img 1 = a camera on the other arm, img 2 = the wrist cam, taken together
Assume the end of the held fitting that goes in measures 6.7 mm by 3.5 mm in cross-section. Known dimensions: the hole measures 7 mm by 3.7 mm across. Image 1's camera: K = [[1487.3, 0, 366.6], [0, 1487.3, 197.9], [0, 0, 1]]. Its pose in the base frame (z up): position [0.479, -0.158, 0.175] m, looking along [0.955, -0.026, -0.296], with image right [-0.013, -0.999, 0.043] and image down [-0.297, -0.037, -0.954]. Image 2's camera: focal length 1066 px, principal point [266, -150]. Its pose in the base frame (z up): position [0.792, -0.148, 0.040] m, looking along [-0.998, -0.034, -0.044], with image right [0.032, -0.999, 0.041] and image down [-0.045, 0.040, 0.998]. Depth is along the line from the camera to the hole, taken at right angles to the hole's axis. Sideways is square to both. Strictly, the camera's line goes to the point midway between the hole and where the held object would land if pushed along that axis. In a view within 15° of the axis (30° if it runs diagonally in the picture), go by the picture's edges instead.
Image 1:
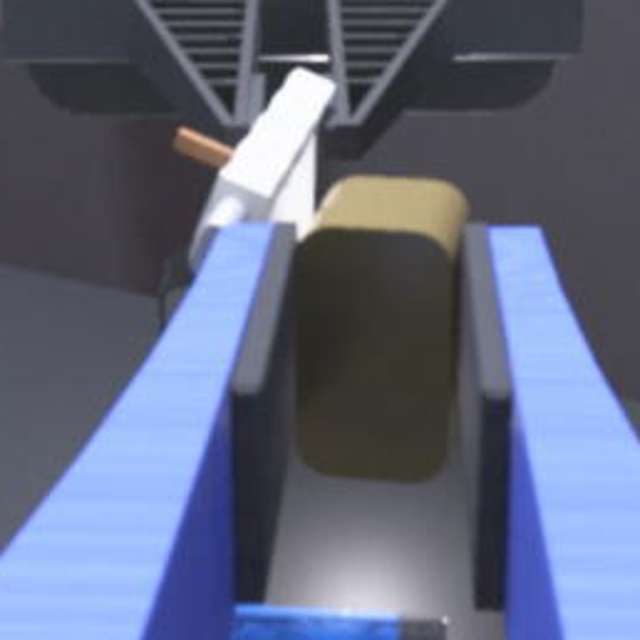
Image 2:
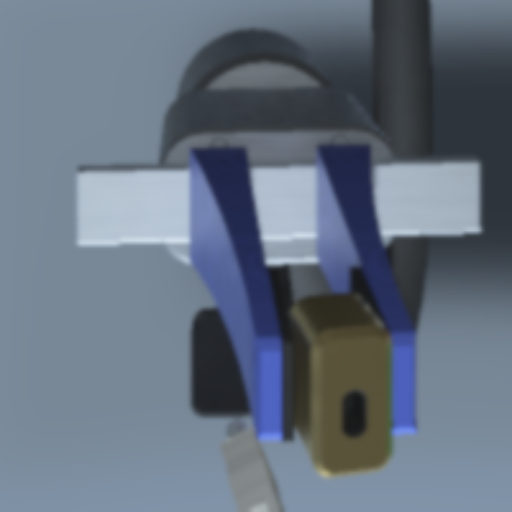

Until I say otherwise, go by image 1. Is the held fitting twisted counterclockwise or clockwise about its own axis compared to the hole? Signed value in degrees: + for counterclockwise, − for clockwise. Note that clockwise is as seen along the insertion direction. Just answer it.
22
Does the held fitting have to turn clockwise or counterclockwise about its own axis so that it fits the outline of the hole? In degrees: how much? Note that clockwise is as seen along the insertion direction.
clockwise, 22 degrees
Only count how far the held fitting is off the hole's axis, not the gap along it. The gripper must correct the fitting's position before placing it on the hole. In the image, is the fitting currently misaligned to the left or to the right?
To the left
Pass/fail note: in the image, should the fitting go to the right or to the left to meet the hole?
To the right
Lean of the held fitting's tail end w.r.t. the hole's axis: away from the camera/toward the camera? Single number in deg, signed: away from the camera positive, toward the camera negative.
-1
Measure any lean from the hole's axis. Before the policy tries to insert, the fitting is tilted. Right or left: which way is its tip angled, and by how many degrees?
Right, 2 degrees
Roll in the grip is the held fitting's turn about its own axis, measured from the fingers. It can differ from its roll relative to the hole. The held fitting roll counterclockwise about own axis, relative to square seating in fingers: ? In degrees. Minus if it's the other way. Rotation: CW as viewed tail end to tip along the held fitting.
22
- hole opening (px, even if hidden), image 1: [397, 277]
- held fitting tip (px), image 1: [211, 251]
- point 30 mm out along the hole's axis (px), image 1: [434, 187]
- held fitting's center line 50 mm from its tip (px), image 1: [301, 110]
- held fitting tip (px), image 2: [240, 438]
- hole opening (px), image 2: [354, 413]
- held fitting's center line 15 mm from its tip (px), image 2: [257, 496]
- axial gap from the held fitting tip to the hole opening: 2.9 mm
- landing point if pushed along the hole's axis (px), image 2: [237, 429]
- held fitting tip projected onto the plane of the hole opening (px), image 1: [203, 261]
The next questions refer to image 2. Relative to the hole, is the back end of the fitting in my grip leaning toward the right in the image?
No
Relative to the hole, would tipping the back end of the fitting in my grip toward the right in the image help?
Yes
